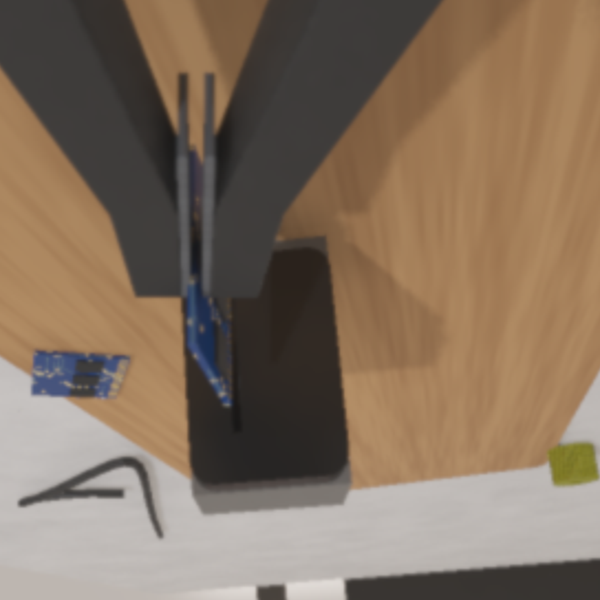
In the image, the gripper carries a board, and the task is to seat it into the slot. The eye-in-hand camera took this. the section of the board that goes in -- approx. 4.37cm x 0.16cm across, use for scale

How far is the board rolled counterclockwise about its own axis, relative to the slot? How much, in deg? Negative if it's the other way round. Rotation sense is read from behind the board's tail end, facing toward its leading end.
-3
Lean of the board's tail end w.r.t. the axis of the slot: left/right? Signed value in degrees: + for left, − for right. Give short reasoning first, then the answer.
Leading end at (227, 321)
30 mm back along its center line: (199, 259)
If it were straight, that would be at (216, 255)
The difference has a component of 17.4 px left
At about 4.85 px/mm, that's 17.4 / 4.85 = 3.6 mm
Its tail end leans asin(3.6 / 30) = 7° that way, so its leading end points right
=> 7
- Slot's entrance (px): (232, 353)
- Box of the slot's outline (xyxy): [223, 280, 241, 431]
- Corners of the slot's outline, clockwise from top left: (223, 281), (231, 280), (241, 430), (233, 431)
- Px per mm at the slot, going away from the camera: 3.4
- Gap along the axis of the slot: 18.8 mm
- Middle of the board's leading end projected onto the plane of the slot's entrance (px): (232, 353)
